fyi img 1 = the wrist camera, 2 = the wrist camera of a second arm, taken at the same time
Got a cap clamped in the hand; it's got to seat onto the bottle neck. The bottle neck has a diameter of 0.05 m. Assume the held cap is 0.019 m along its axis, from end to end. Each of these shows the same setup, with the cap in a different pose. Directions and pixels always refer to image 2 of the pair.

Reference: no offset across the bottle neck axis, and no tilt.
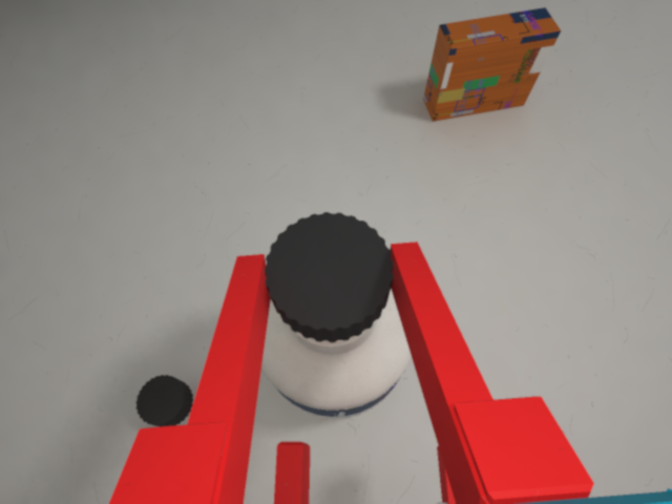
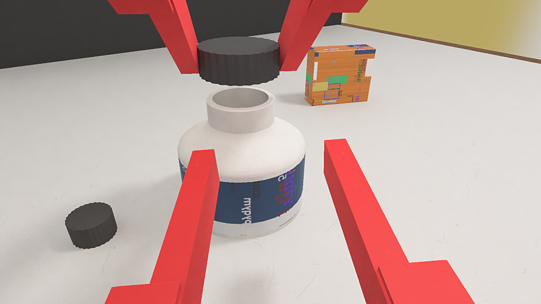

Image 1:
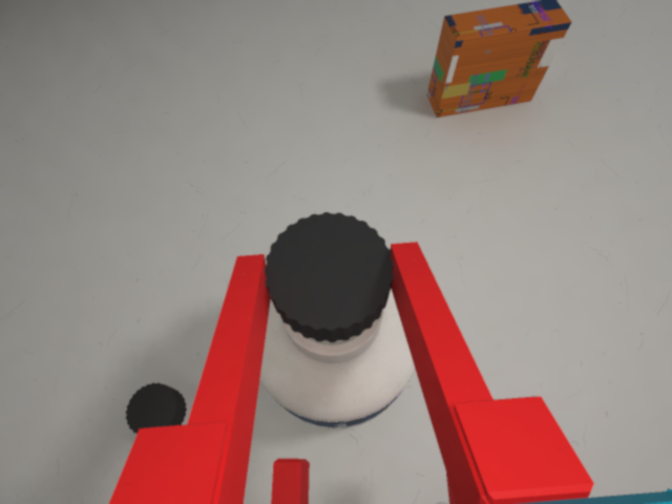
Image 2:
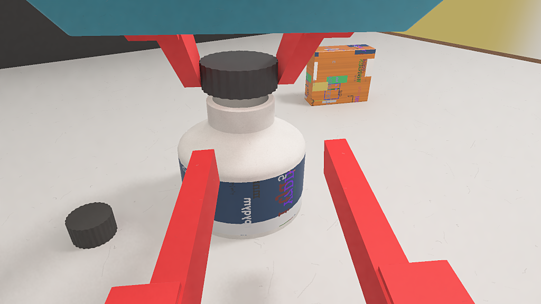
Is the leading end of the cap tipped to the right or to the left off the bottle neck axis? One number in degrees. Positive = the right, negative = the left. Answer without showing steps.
0.0
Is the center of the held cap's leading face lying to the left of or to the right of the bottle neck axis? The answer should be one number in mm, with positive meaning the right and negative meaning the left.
-0.3
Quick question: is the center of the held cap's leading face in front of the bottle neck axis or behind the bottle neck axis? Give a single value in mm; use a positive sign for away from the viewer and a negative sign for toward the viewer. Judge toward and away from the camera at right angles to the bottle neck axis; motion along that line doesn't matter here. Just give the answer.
7.1

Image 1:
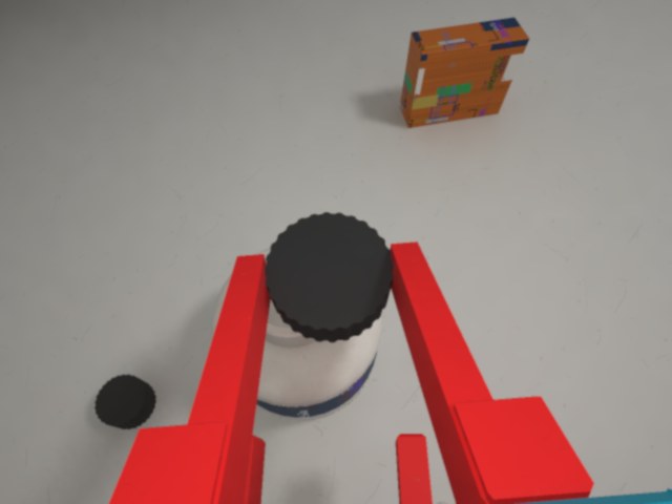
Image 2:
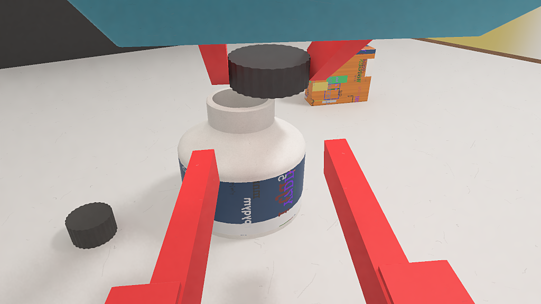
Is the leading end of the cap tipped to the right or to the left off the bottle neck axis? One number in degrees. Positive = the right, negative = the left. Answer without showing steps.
0.5
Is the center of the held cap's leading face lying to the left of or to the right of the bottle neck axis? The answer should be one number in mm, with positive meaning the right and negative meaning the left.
20.5
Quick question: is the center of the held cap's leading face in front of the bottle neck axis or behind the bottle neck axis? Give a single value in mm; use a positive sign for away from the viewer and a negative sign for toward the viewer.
-3.4

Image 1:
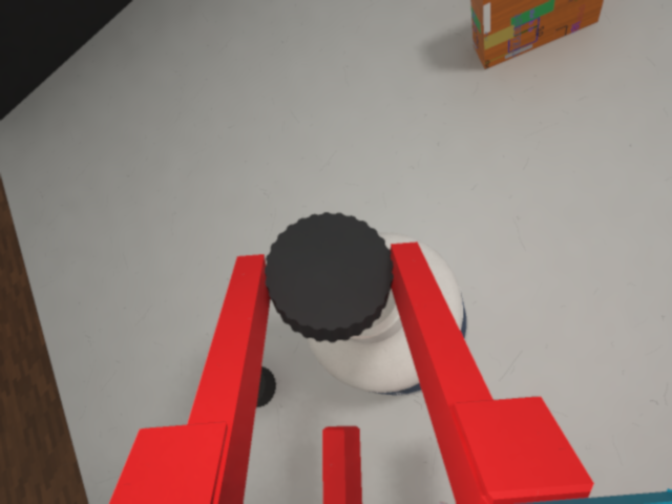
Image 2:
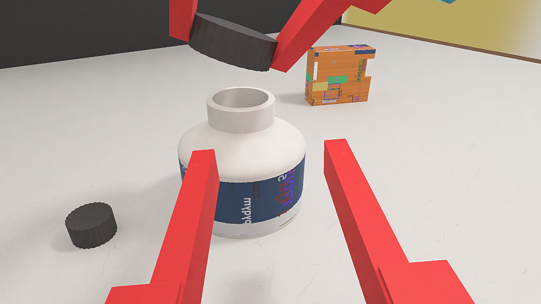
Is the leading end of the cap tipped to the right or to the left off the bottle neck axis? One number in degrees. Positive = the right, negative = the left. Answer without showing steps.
-18.6
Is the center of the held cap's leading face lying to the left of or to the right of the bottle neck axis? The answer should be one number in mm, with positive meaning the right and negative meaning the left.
-6.4
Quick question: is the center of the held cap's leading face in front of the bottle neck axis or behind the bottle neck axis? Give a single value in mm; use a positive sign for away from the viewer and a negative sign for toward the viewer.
-3.5

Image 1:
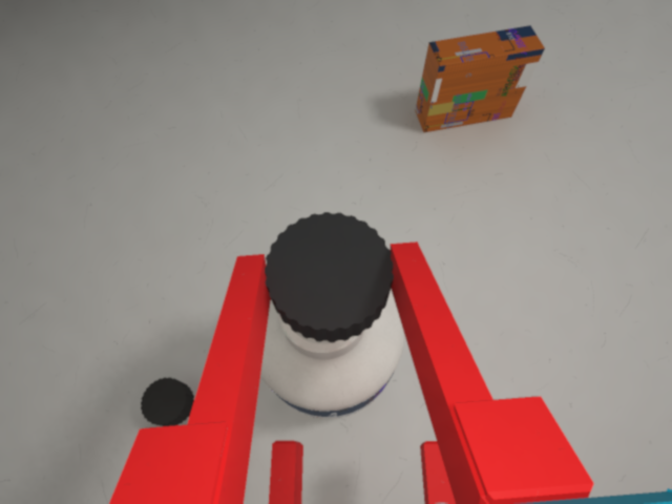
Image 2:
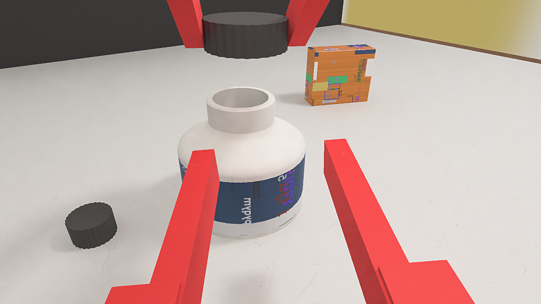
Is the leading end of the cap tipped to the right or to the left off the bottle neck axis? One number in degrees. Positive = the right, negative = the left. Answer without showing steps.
-0.4
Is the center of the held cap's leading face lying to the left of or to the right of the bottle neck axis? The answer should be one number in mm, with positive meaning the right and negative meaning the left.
4.9
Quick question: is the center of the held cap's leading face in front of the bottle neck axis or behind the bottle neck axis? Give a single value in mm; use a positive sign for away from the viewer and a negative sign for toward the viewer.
-1.0
